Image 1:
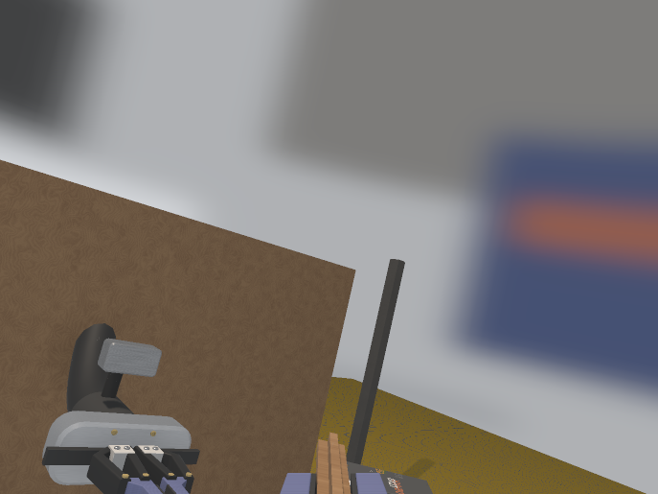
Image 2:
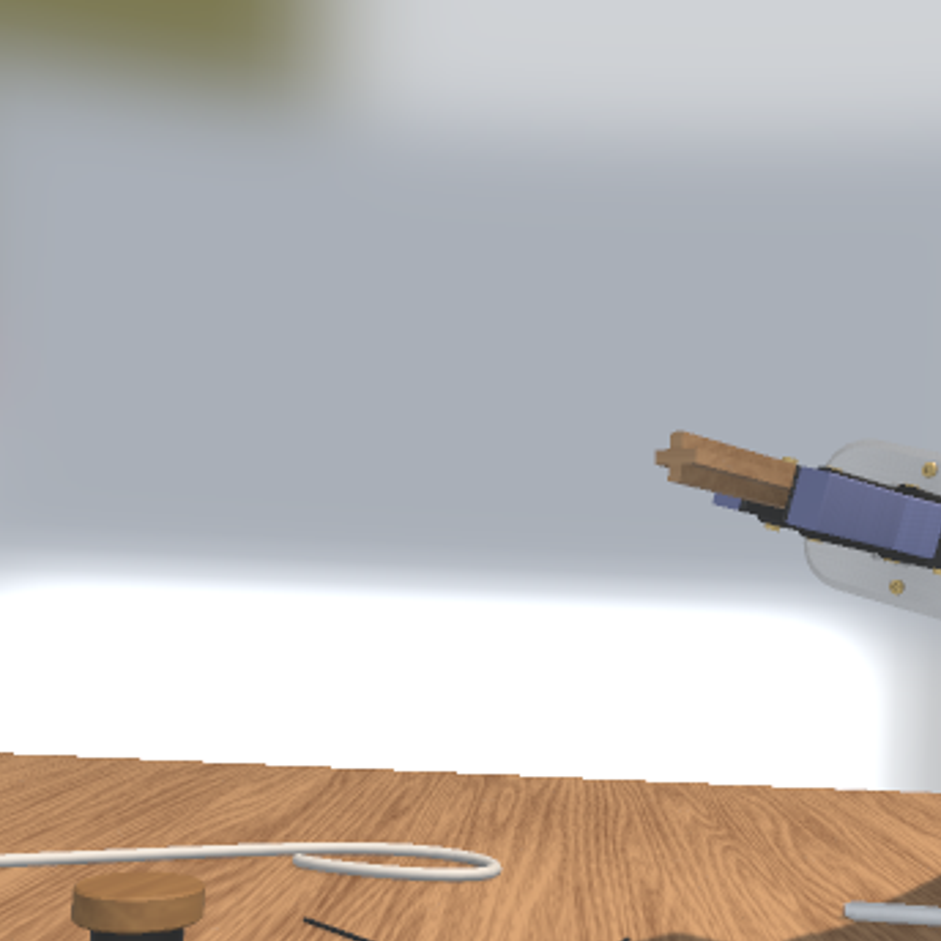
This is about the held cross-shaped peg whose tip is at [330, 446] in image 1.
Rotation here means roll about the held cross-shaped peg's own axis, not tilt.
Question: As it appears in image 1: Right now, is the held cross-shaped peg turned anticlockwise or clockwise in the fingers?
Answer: Clockwise
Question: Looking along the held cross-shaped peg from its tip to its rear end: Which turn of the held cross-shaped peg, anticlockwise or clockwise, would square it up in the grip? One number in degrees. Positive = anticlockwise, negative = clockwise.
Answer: -13
